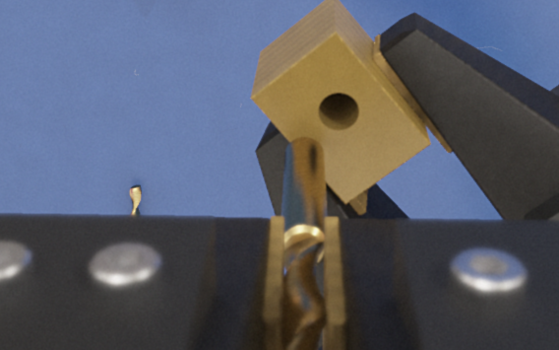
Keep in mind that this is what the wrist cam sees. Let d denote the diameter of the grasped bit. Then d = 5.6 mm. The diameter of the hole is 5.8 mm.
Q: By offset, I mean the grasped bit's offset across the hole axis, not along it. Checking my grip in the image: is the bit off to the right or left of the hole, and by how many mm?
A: Left, 4.9 mm
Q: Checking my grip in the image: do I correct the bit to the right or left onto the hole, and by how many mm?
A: Right, 4.9 mm
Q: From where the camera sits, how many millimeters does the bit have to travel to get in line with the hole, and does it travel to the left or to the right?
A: 4.9 mm, to the right
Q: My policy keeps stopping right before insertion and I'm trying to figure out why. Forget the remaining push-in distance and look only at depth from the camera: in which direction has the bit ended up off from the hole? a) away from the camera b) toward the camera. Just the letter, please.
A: a
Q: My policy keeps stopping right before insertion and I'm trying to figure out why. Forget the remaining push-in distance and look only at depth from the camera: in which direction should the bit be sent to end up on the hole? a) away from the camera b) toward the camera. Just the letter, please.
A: b
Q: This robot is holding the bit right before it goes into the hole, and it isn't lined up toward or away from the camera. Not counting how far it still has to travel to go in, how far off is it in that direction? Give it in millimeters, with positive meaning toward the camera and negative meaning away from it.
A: -5.5 mm
